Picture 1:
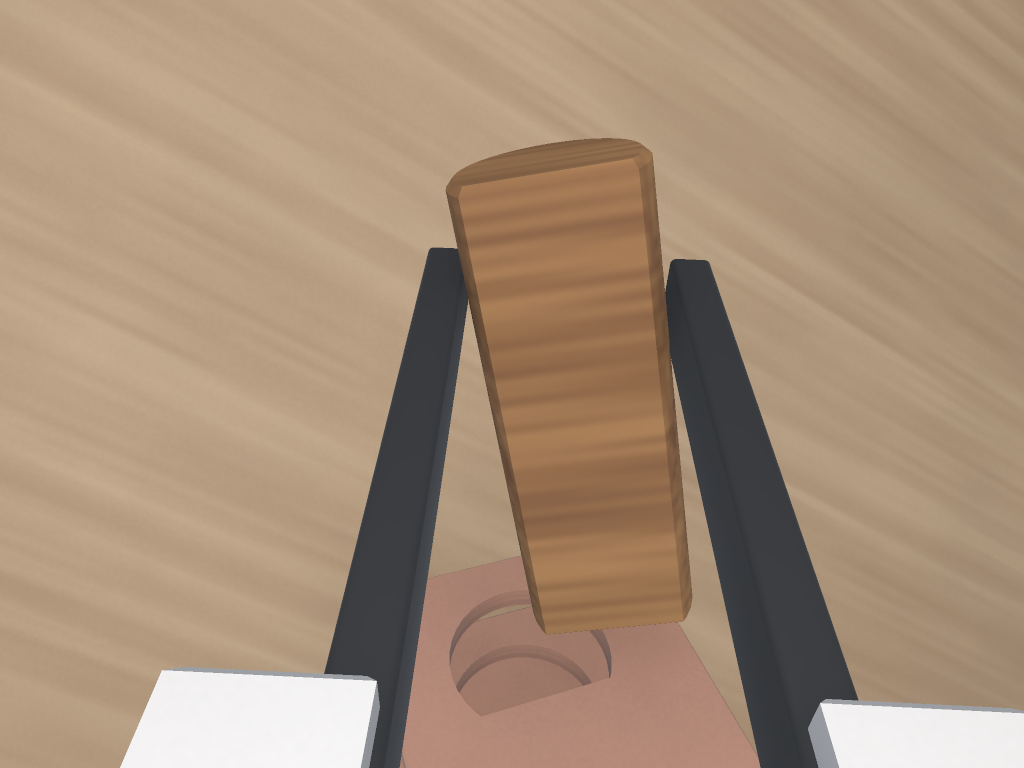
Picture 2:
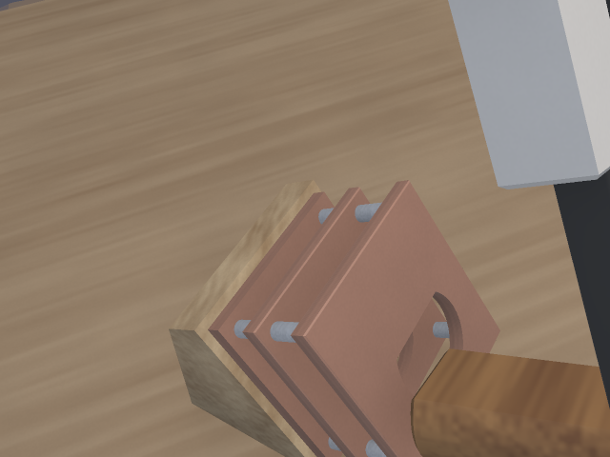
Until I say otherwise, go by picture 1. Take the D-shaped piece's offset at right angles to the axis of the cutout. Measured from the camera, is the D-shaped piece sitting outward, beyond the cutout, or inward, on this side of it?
Outward

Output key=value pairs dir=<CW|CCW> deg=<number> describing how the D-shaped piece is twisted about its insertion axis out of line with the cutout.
dir=CW deg=21

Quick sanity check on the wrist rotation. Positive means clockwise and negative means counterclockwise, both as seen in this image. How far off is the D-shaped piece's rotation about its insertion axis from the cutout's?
21°

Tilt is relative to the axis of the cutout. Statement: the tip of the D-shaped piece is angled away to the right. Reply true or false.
true

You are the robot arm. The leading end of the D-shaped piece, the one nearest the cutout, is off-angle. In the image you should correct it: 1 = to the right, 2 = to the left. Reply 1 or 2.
2

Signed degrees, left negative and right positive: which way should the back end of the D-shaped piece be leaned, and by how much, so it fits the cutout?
+13°

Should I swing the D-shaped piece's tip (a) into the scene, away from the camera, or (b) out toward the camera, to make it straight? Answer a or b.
a

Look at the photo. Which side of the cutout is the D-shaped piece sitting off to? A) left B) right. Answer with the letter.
B

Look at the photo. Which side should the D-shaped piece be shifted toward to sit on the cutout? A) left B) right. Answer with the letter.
A
